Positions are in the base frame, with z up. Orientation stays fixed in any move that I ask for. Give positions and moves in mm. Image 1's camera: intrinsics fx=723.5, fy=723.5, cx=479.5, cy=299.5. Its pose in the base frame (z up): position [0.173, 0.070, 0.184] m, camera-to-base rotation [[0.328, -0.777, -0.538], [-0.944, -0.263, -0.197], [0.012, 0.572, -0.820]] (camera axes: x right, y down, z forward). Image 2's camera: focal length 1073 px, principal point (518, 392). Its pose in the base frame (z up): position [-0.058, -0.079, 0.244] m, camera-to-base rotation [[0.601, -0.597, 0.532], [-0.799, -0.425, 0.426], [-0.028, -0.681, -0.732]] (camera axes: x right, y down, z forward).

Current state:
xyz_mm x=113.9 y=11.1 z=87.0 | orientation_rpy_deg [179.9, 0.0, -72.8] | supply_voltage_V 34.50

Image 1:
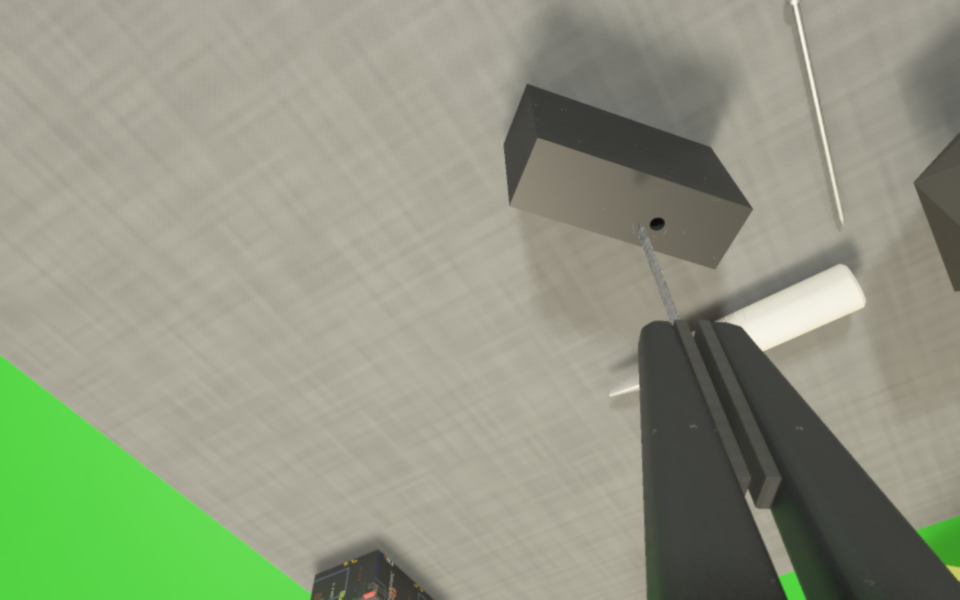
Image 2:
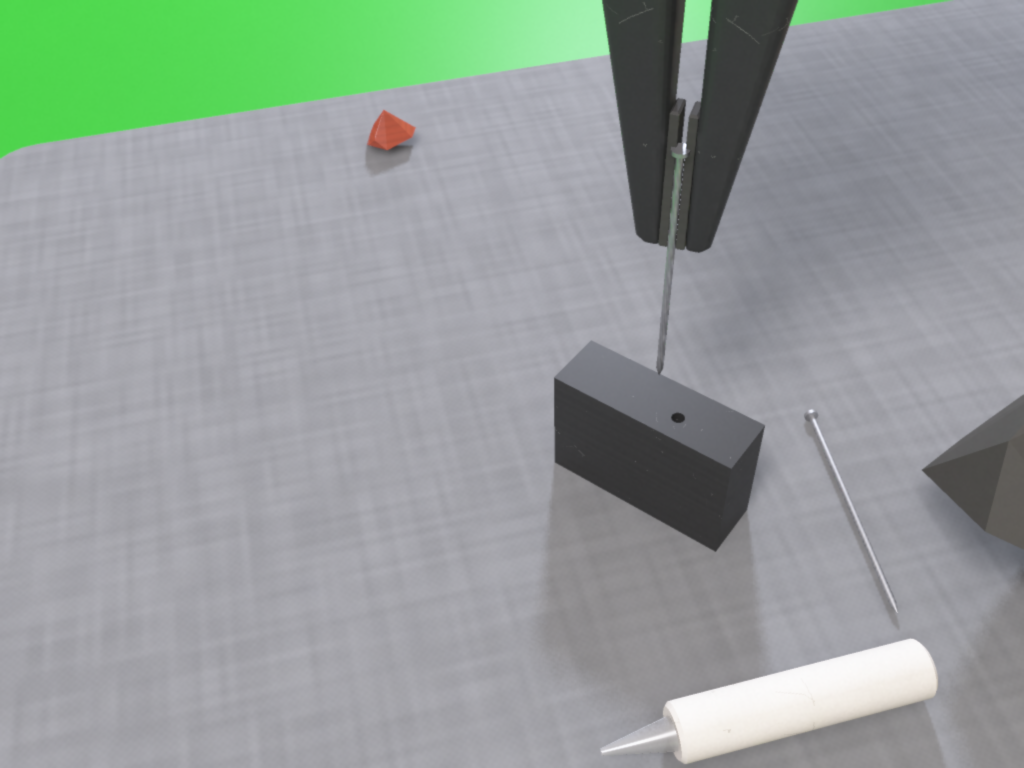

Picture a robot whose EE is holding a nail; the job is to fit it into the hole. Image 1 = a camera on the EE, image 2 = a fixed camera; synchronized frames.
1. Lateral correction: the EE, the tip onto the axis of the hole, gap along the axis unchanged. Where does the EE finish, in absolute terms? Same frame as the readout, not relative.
x=111.4 y=3.1 z=87.0
